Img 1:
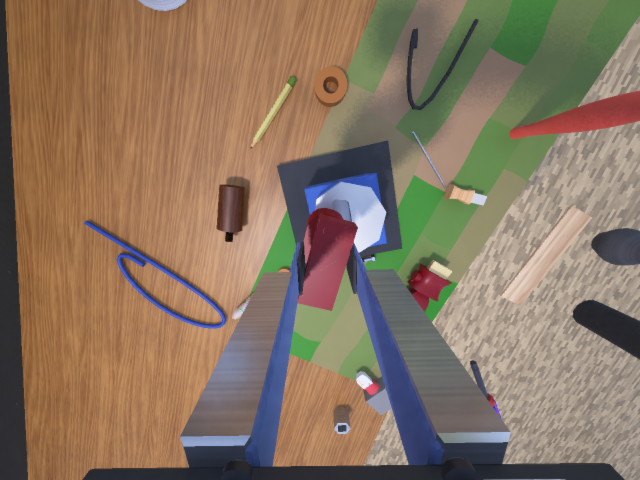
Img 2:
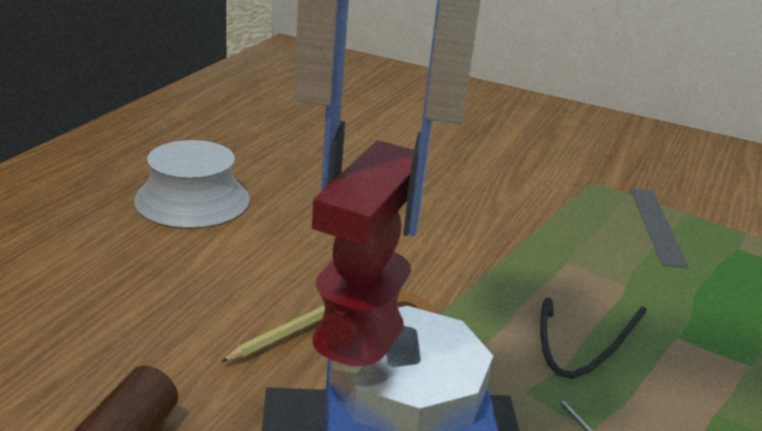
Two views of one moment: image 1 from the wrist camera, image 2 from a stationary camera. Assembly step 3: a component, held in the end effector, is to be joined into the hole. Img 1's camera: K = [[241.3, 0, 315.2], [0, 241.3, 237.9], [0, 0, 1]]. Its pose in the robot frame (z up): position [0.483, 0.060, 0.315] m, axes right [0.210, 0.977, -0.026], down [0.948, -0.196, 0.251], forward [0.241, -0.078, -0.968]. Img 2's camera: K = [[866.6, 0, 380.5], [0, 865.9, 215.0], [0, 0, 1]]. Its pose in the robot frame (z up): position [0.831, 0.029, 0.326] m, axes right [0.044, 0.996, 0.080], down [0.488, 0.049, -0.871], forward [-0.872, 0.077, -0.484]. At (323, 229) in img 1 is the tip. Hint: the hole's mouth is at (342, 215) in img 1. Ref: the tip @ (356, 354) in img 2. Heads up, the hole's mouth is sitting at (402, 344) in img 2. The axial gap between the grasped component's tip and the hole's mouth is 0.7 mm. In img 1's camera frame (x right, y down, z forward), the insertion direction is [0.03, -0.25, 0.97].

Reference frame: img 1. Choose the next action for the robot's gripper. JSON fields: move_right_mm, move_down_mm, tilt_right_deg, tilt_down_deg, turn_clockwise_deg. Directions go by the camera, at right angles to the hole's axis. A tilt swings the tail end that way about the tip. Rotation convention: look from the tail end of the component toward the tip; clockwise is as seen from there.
{"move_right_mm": 18.3, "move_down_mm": -13.3, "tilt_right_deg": -1, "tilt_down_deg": -2, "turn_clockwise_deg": -26}
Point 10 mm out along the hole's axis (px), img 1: (343, 217)
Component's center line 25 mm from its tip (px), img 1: (323, 236)
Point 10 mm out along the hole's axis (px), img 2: (404, 326)
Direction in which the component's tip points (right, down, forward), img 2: [-0.09, 0.85, 0.52]
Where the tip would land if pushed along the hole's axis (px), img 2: (356, 356)
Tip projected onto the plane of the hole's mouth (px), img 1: (323, 229)
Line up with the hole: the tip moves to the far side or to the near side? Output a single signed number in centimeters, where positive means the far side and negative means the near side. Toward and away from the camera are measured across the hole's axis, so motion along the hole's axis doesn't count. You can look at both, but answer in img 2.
1.13
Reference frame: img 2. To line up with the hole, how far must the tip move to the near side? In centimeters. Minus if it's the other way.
-1.13
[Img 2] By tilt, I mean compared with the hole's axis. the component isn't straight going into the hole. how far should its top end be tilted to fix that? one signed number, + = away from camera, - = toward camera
+2°
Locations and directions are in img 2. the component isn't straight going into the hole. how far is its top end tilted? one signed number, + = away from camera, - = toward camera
-2°
